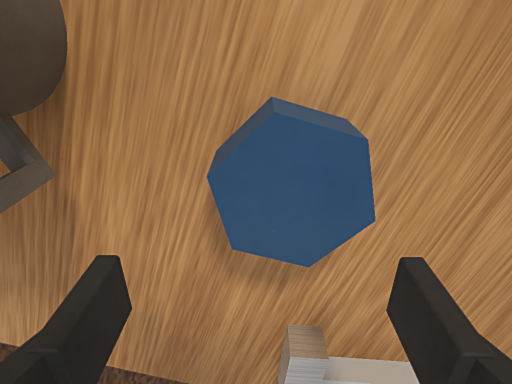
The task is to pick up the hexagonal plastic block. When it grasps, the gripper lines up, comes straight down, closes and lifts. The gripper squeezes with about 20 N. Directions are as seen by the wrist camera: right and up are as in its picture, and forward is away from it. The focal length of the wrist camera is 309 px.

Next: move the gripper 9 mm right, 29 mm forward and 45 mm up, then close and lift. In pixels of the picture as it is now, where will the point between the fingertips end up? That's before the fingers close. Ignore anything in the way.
(279, 161)

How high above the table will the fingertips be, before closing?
12 mm

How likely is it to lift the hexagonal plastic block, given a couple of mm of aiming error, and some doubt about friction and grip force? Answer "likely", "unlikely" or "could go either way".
likely

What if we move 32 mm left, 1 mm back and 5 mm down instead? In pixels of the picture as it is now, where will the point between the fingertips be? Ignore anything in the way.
(164, 299)

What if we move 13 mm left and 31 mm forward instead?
(229, 263)
